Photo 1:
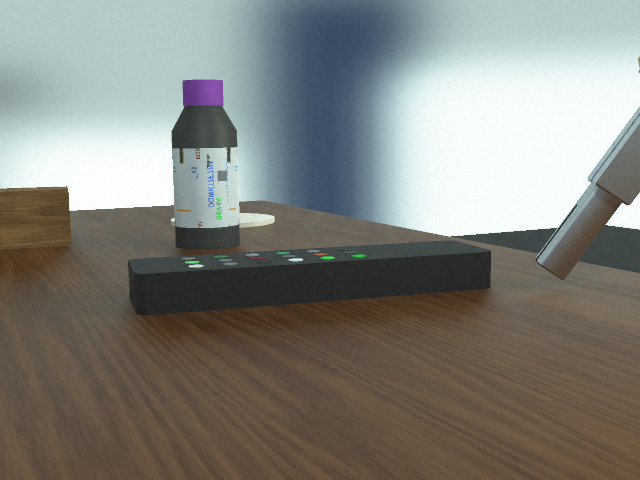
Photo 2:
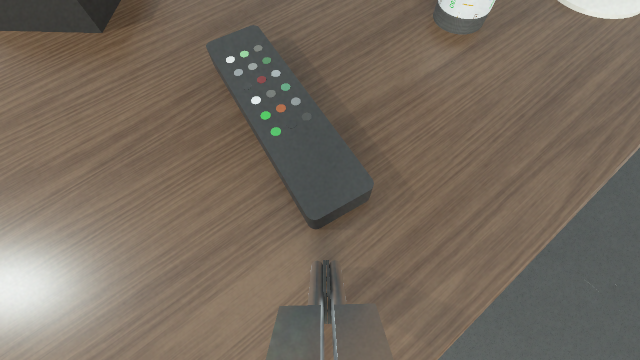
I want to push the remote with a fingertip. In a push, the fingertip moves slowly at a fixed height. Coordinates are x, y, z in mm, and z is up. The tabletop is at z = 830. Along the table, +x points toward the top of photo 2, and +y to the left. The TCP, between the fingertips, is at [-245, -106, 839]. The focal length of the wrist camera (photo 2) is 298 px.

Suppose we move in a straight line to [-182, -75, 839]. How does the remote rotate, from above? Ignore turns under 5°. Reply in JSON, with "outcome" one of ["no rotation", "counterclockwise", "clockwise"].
{"outcome": "no rotation"}

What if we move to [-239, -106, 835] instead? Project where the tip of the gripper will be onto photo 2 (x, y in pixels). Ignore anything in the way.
[326, 263]

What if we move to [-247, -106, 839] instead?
[326, 276]
